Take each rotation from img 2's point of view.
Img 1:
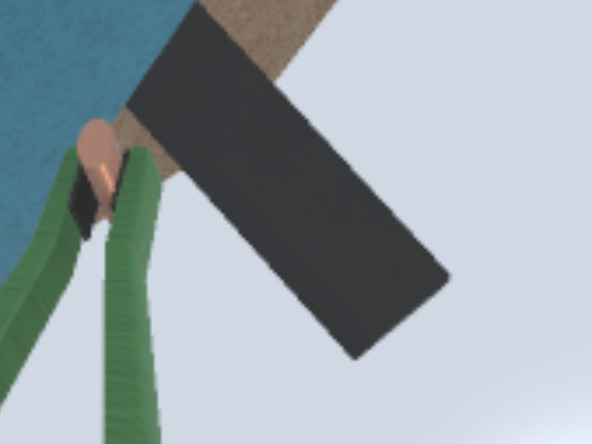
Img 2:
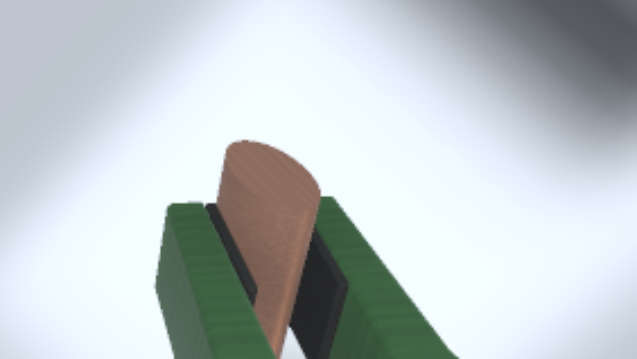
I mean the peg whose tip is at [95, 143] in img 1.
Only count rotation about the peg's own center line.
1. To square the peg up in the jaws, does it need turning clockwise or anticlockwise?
clockwise
